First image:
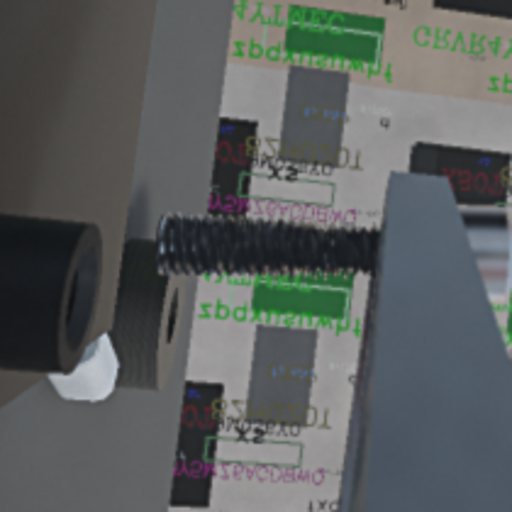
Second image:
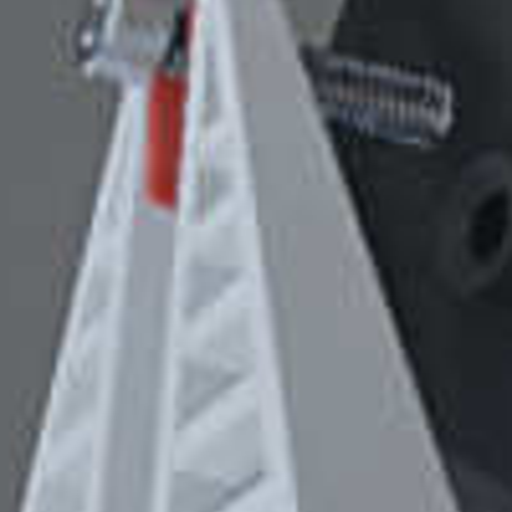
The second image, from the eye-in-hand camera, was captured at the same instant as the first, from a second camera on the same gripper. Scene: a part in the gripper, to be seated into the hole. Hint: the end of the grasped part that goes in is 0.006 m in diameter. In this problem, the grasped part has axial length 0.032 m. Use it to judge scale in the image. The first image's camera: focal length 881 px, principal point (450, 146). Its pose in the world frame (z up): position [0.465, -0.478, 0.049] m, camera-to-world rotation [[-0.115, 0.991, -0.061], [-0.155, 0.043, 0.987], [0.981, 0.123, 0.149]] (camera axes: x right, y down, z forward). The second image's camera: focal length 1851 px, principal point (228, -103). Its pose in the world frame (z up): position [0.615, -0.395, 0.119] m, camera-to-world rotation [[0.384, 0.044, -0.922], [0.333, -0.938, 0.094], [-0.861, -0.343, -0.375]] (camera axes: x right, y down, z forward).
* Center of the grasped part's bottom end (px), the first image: (162, 243)
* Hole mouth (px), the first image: (82, 298)
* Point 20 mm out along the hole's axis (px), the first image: (322, 320)
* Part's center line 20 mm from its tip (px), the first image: (378, 250)
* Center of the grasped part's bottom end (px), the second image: (436, 116)
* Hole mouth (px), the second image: (478, 223)
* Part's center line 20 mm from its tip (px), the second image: (230, 58)
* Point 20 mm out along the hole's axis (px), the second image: (281, 155)
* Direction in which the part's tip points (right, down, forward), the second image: [0.91, 0.28, 0.31]
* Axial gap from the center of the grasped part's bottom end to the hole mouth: 4.7 mm
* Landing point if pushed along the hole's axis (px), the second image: (479, 132)
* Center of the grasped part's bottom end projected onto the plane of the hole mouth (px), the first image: (110, 238)

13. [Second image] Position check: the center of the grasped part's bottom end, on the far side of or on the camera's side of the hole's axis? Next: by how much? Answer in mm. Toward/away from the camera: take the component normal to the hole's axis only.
4.5 mm to the far side

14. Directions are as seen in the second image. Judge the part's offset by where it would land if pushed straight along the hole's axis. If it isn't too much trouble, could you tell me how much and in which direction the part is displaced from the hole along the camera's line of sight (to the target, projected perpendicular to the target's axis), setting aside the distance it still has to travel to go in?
4.5 mm away from the camera

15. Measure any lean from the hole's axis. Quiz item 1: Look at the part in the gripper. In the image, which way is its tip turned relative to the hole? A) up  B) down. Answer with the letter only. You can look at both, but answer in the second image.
A

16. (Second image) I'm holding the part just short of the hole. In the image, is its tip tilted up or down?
Up

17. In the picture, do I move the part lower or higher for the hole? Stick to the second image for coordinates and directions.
Move it lower in the picture.

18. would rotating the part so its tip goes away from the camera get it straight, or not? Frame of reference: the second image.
yes

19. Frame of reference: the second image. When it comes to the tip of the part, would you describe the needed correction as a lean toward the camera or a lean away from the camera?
Away

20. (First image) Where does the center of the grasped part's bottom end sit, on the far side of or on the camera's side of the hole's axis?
Far side

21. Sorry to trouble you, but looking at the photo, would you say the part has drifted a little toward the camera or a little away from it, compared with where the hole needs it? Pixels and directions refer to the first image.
away
